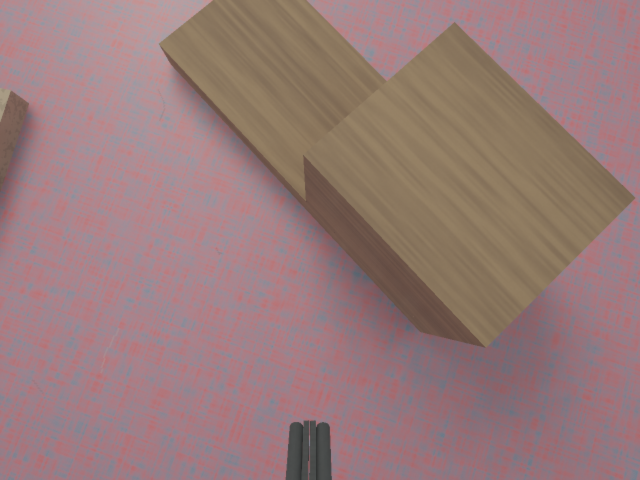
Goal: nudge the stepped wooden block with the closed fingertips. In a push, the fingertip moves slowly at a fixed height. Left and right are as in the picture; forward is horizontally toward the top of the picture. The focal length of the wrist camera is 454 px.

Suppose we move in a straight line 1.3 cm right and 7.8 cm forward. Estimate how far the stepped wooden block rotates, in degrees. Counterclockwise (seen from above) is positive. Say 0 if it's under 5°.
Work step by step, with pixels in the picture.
The push goes from (309, 432) to (351, 169).
In the picture, it goes mostly up.
The center of mass is at (395, 173). Projected to the push's height, it's at (407, 154).
The push's line passes left of the center of mass.
Pushing up, left of the center of mass, turns it clockwise.
Answer: -14

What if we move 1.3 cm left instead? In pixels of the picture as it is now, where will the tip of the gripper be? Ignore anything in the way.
(263, 432)

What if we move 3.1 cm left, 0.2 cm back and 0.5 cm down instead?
(203, 436)

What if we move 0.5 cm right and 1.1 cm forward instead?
(325, 390)

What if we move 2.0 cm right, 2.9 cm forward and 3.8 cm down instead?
(362, 325)

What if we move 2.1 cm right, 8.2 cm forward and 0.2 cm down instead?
(375, 158)
